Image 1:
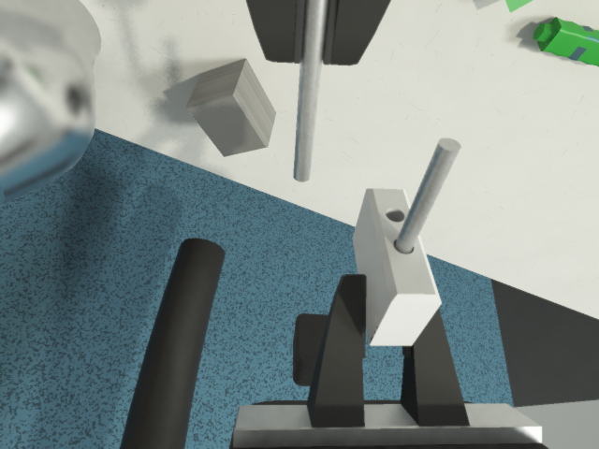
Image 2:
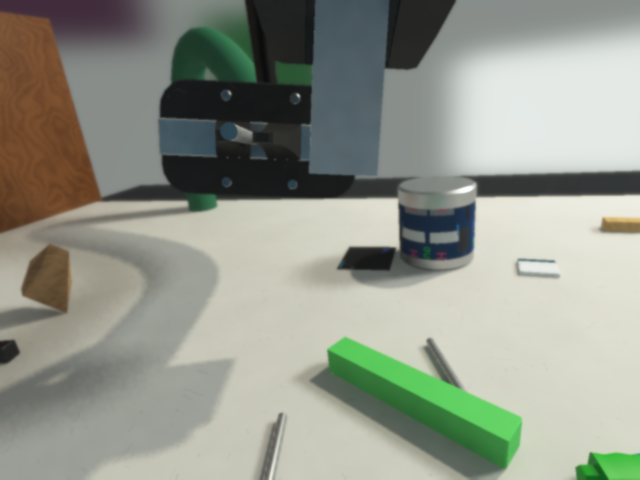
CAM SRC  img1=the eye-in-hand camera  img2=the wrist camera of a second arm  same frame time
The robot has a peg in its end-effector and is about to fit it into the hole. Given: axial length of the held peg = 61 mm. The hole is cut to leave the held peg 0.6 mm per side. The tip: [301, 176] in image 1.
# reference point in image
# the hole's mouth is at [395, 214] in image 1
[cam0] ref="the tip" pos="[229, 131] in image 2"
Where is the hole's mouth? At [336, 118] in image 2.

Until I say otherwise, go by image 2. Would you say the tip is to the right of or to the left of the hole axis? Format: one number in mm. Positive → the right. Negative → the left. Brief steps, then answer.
Tip at [229, 131], hole at [336, 118]
Gap along the axis ≈ 11.2 mm
Pushed straight in, it lands at [220, 128]
Its miss has a component of 116.3 px to the left
Scale that way ≈ 3.77 px/mm
Offset = 116.3 / 3.77 = 30.8 mm
Final answer: -30.8

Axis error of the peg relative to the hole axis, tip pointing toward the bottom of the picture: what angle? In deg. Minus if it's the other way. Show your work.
Tip at [229, 131]
50 mm back along its center line: [250, 138]
If it were straight, that would be at [252, 140]
The difference has a component of 1.8 px toward the top of the picture
At about 2.47 px/mm, that's 1.8 / 2.47 = 0.7 mm
Its rear end leans asin(0.7 / 50) = 1° that way, so its tip points toward the bottom of the picture
Final answer: 1

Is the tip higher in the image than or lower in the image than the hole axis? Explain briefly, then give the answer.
Tip at [229, 131], hole at [336, 118]
Gap along the axis ≈ 11.2 mm
Pushed straight in, it lands at [220, 128]
Its miss has a component of 10.4 px toward the bottom of the picture
Scale that way ≈ 3.9 px/mm
Offset = 10.4 / 3.9 = 2.7 mm
Final answer: Lower

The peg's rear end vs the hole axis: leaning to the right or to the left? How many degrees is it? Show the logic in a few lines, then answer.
Tip at [229, 131]
50 mm back along its center line: [250, 138]
If it were straight, that would be at [252, 140]
The difference has a component of 1.7 px to the left
At about 2.41 px/mm, that's 1.7 / 2.41 = 0.7 mm
Its rear end leans asin(0.7 / 50) = 1° that way, so its tip points to the right
Final answer: Left, 1 degree
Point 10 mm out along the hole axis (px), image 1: [404, 192]
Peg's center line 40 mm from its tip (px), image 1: [313, 37]
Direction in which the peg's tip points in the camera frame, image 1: [-0.06, 0.66, 0.75]
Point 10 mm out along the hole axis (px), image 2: [334, 121]
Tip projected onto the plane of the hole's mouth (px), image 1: [298, 203]

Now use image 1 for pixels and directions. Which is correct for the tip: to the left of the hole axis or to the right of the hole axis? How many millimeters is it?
Left, 30.6 mm

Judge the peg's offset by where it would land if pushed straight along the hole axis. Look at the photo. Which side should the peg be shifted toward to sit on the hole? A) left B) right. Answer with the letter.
B

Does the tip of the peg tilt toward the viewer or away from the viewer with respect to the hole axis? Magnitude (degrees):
Away, 1 degree

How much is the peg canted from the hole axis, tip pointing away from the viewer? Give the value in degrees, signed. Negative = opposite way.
1
